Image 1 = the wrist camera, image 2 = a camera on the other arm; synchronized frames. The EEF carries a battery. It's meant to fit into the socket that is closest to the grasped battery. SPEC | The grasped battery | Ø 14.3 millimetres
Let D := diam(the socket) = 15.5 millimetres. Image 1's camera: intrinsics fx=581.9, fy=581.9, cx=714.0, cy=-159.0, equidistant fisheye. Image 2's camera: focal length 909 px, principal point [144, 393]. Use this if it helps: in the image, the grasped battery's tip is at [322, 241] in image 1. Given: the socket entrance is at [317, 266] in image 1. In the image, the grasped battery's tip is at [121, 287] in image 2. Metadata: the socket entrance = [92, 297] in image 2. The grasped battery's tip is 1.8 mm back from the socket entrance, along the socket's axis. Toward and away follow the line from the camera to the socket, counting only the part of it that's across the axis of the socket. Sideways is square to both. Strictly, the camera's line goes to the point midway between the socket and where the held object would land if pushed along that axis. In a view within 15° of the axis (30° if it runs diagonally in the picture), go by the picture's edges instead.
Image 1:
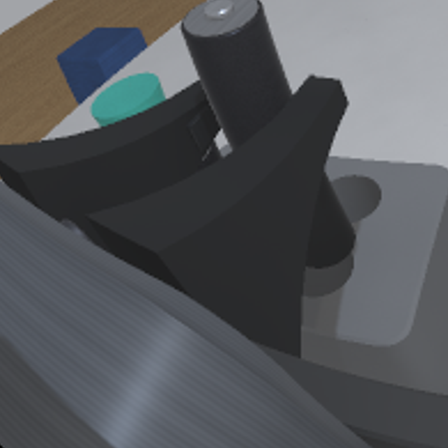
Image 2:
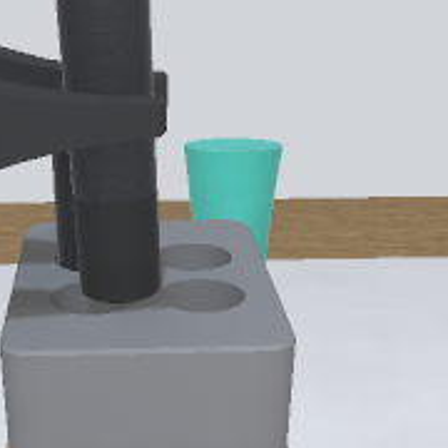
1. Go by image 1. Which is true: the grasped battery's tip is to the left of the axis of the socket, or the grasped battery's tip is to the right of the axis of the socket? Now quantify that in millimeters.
right, 3.7 mm

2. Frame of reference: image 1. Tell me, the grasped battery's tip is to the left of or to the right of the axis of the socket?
right

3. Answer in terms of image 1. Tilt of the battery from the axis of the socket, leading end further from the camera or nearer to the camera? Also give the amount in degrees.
further, 3 degrees

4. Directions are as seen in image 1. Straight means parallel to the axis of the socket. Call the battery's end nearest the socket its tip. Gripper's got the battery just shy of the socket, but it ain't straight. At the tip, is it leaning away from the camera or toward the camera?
Away

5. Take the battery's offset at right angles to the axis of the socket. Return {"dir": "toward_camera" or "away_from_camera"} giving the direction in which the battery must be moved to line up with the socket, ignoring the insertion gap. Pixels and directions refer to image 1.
{"dir": "toward_camera"}

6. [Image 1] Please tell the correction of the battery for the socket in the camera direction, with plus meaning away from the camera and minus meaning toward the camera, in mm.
-3.5 mm
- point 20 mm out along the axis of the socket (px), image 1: [273, 189]
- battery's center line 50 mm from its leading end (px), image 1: [220, 13]
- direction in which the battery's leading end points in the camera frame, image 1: [-0.01, 0.97, 0.23]
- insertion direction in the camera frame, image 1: [0.02, 0.98, 0.19]
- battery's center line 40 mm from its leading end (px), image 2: [106, 51]
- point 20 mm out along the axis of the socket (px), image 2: [88, 187]
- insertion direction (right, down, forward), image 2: [0.01, 0.87, 0.49]
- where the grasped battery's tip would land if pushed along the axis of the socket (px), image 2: [121, 297]
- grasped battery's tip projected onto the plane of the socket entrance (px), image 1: [326, 247]
